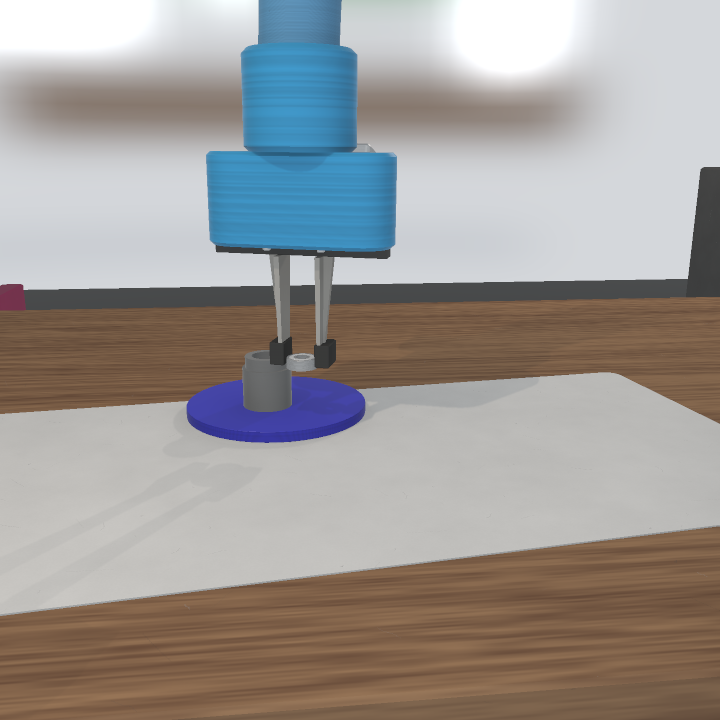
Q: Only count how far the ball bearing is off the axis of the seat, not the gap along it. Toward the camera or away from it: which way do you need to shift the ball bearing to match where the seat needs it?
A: Away
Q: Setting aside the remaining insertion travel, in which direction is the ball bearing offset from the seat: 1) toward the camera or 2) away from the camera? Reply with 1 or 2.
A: 1
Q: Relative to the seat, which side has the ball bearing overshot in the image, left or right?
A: Right
